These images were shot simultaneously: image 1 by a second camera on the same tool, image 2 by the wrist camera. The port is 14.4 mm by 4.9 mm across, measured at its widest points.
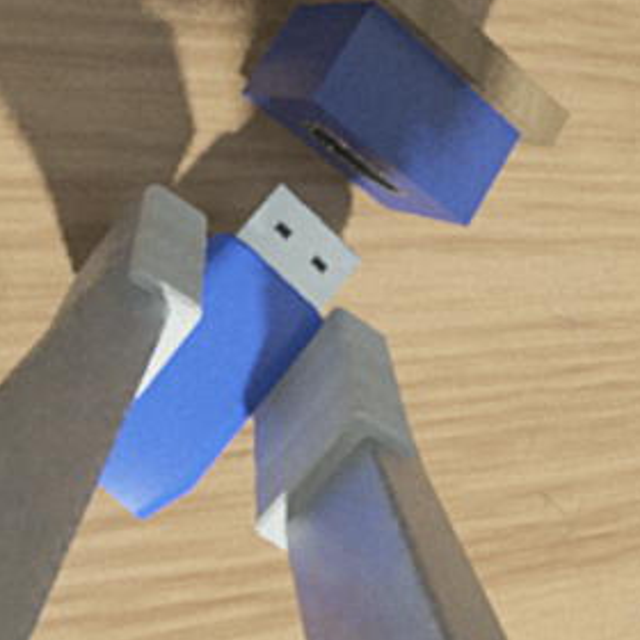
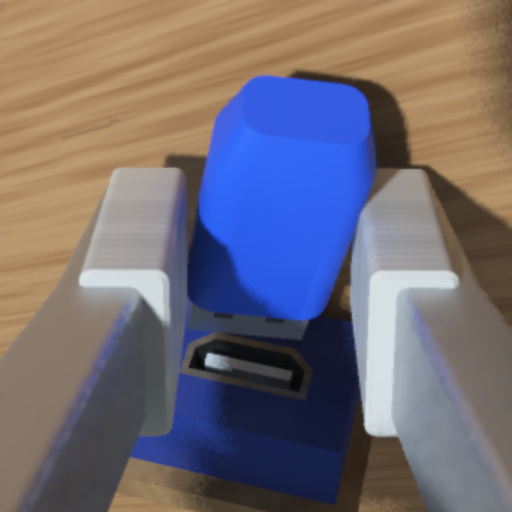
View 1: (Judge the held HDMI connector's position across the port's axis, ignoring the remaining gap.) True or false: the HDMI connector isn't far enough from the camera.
False
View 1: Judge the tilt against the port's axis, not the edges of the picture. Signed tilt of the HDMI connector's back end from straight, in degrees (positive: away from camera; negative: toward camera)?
-5°
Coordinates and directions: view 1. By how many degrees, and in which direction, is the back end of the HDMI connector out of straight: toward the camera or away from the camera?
5°, toward the camera
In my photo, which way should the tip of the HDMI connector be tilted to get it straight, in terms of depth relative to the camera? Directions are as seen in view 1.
Toward the camera
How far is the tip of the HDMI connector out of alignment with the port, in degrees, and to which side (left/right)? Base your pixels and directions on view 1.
8 degrees, right
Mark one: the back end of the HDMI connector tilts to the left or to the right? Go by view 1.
left
